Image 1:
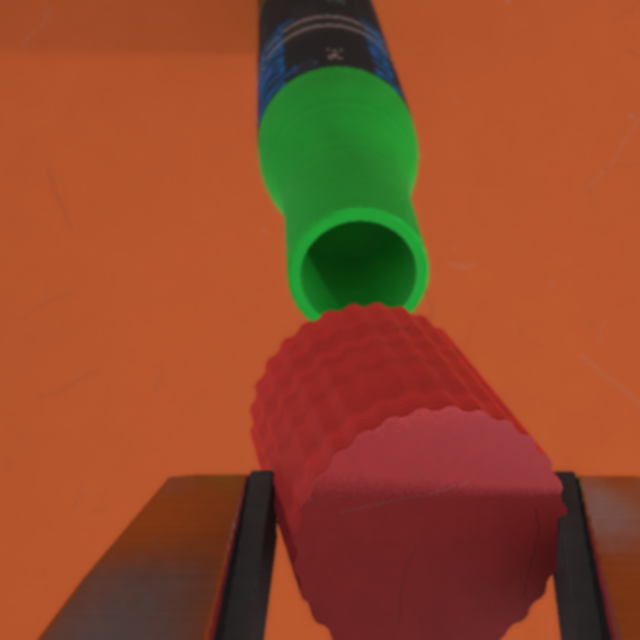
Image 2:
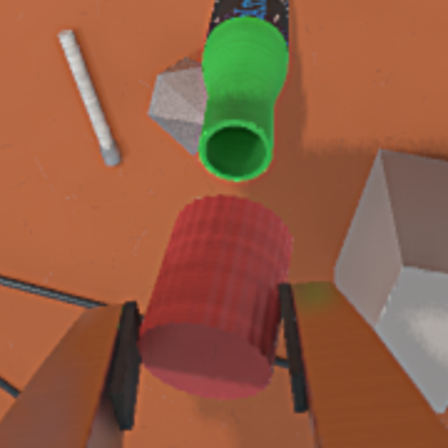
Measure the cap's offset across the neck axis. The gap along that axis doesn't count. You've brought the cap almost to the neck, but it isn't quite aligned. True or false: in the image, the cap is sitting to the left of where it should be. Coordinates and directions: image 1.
True
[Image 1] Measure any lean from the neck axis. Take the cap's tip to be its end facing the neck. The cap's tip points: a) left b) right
a
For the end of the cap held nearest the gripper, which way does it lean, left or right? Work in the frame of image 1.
right
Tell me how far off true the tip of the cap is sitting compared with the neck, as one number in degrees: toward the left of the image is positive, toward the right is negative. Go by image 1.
9°
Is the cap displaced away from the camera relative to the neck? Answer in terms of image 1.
Yes
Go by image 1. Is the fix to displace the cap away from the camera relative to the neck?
No
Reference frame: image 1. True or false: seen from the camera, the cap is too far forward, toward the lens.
False
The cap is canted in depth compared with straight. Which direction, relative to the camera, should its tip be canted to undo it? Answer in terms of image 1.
Toward the camera
